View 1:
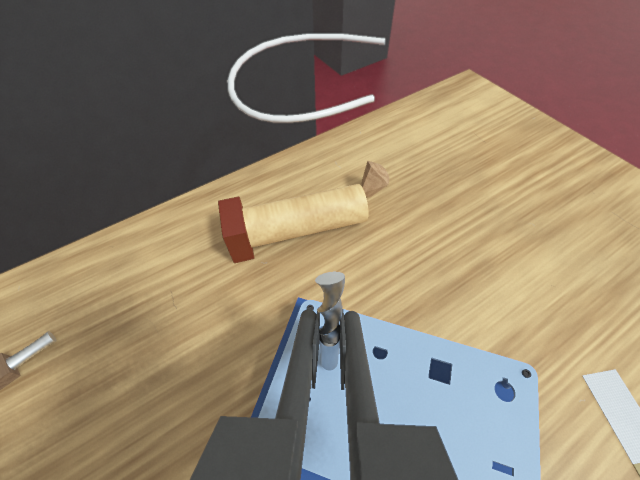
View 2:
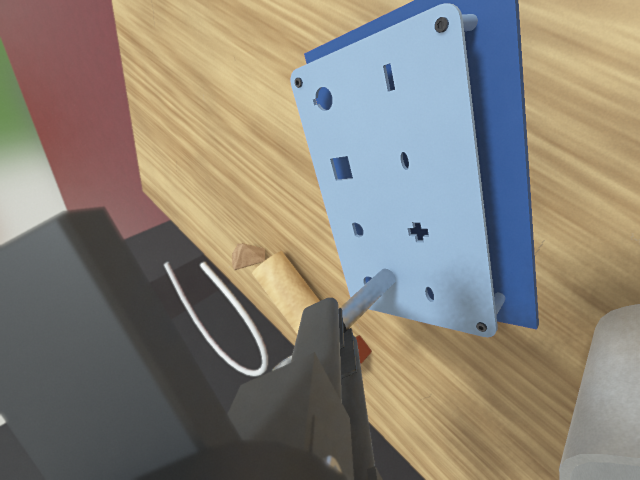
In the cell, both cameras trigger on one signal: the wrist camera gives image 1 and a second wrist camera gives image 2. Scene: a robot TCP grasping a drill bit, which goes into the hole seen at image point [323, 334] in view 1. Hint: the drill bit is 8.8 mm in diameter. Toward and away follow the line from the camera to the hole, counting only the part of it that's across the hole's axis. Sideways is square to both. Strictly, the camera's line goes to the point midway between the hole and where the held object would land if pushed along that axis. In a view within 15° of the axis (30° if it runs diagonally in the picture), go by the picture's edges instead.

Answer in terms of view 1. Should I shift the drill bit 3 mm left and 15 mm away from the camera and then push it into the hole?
Yes. It's already straight, so go ahead.
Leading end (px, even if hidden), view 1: (329, 361)
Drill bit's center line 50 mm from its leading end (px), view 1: (329, 327)
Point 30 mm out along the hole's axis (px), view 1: (323, 312)
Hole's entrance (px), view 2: (370, 284)
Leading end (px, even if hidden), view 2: (388, 275)
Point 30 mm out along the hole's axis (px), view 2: (334, 316)
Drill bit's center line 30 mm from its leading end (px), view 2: (352, 310)
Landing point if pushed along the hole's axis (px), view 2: (389, 275)
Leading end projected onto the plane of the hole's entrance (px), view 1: (329, 362)
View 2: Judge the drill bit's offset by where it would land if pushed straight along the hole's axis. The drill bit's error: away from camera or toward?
Toward the camera.
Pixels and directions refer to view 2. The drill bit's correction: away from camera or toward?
Away from the camera.
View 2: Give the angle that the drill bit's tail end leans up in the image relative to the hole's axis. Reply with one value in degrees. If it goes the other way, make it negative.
0
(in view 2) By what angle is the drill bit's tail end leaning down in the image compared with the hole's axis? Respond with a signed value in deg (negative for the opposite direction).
0
